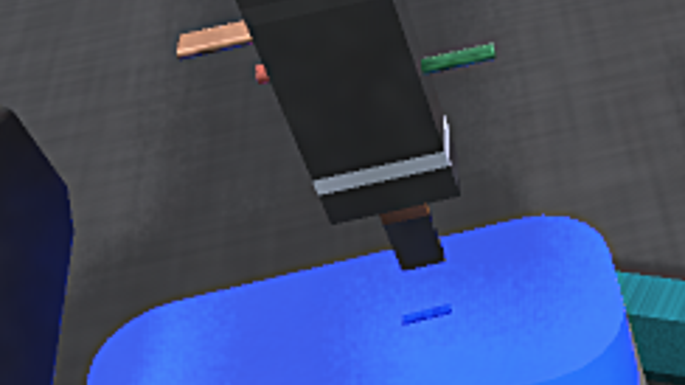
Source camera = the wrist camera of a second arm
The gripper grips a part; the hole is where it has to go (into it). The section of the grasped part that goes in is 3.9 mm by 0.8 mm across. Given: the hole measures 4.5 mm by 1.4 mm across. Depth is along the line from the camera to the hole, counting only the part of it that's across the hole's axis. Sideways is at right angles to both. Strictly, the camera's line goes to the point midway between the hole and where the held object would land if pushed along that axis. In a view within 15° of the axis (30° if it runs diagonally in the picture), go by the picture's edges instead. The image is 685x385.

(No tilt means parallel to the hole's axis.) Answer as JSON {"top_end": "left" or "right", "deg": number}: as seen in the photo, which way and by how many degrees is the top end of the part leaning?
{"top_end": "left", "deg": 2}
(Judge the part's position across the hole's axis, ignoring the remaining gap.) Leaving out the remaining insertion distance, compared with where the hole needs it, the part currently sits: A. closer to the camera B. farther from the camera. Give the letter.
A
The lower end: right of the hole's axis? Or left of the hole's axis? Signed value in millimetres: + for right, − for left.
+1
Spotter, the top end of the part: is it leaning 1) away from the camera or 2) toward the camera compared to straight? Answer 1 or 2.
1
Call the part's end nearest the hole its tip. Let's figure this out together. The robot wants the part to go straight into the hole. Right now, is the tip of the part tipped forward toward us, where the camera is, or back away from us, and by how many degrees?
Forward toward us, 2 degrees.
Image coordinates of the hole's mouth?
(426, 314)
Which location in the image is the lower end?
(423, 264)
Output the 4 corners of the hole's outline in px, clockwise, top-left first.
(402, 315), (450, 303), (451, 313), (403, 325)
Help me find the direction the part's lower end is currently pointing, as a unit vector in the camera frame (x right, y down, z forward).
[0.15, 0.75, 0.65]
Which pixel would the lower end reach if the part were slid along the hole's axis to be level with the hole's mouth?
(444, 325)
